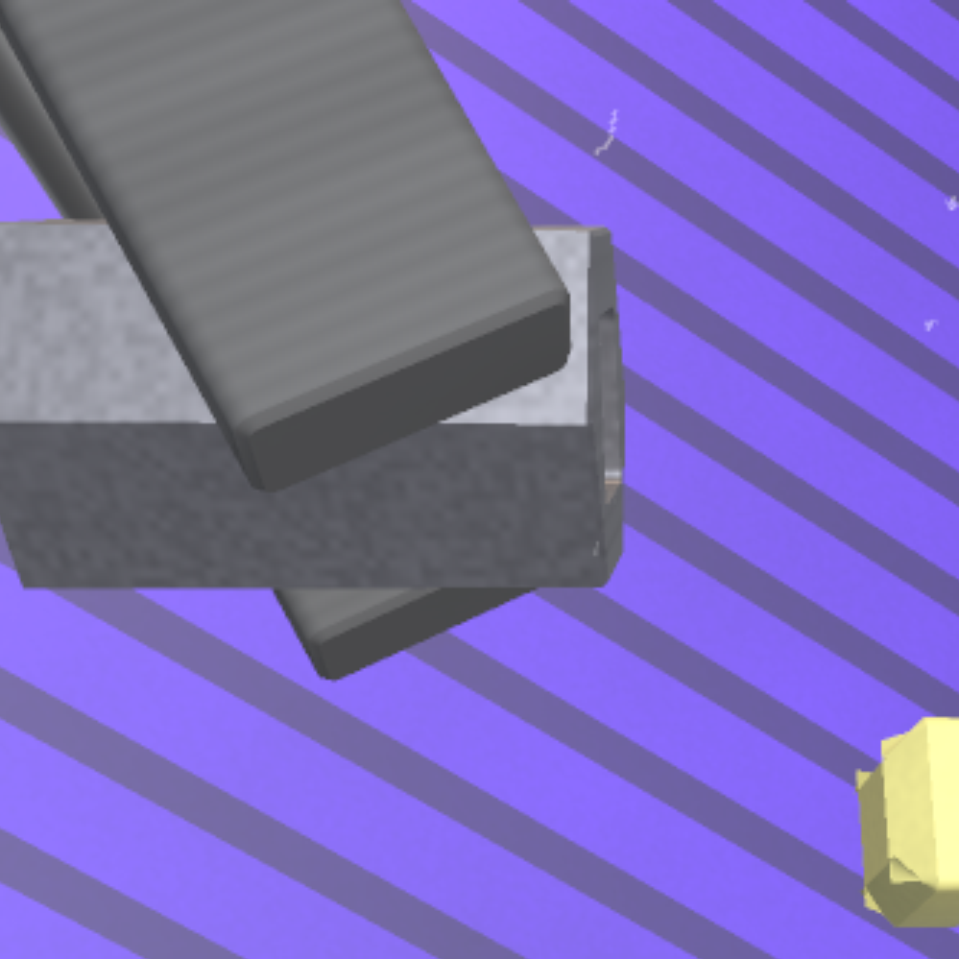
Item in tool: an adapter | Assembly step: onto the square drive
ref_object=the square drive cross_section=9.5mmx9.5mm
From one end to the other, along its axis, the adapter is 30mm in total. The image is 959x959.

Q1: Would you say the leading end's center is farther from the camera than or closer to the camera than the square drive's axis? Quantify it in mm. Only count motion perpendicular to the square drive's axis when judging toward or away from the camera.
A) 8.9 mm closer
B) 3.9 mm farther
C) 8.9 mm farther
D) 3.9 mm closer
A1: C
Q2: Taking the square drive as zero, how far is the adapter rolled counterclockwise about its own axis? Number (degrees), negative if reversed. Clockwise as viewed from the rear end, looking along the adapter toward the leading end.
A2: -32
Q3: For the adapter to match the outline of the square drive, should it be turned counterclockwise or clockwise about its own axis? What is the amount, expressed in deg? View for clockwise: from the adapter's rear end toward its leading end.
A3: counterclockwise, 32 deg
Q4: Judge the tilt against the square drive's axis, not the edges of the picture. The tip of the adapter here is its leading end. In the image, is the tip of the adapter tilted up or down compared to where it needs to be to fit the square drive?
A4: up
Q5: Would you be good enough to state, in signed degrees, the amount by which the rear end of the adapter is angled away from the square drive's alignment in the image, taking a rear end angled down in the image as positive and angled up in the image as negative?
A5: +2°
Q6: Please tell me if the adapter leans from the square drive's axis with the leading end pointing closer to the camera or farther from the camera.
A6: closer
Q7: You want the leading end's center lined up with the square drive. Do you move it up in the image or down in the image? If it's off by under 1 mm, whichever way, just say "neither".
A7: down
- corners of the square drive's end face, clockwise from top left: (886, 734), (896, 877), (861, 911), (852, 776)
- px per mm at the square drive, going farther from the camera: 4.9
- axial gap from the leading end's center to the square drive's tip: 13.1 mm
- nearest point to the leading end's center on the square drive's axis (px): (627, 824)
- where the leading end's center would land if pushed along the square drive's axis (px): (843, 417)
